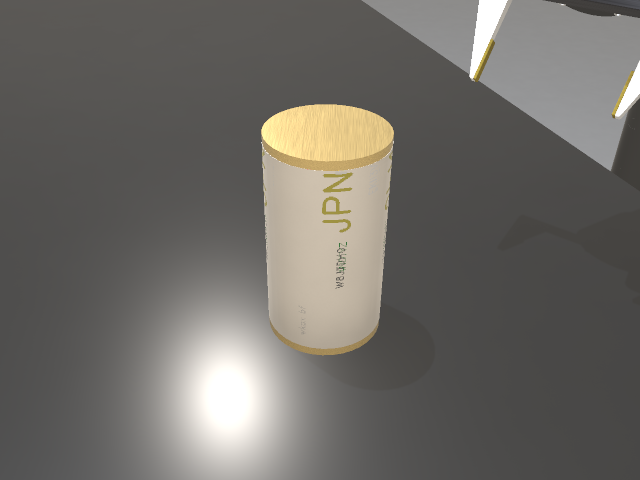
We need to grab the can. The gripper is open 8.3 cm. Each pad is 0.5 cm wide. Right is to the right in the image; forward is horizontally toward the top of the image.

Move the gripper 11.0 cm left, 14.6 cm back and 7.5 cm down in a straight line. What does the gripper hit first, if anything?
The can
